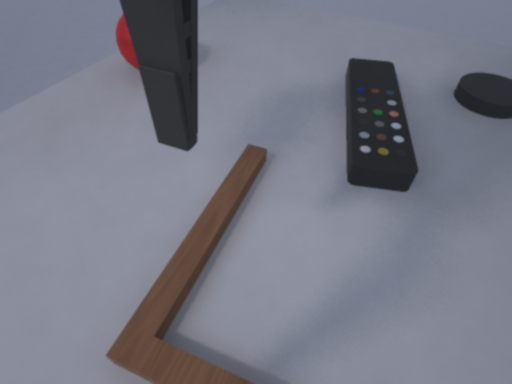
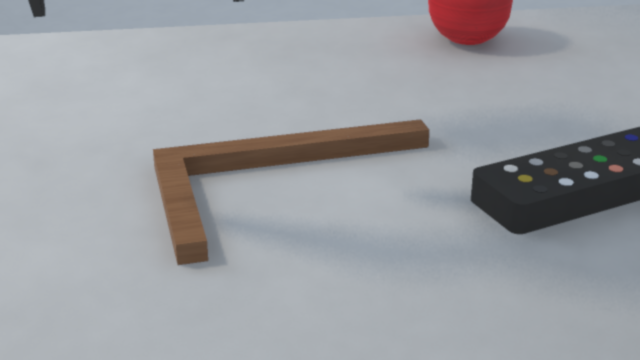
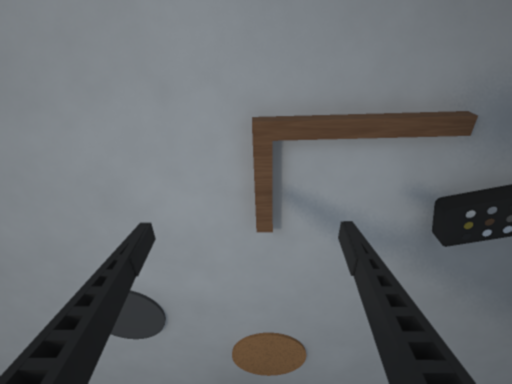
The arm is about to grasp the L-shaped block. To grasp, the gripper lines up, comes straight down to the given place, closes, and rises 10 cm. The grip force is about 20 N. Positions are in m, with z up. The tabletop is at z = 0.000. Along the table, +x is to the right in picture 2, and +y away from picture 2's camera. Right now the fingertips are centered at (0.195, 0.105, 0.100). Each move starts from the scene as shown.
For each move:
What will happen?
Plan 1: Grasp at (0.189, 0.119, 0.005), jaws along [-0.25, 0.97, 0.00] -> A finger hits the L-shaped block on the way in.
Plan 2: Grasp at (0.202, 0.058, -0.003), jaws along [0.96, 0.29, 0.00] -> A finger hits the table on the way in.
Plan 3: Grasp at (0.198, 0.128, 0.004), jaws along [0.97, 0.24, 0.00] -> A finger hits the L-shaped block on the way in.
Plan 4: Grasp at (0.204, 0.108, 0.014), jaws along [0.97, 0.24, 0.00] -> The fingers miss it, and close on air.
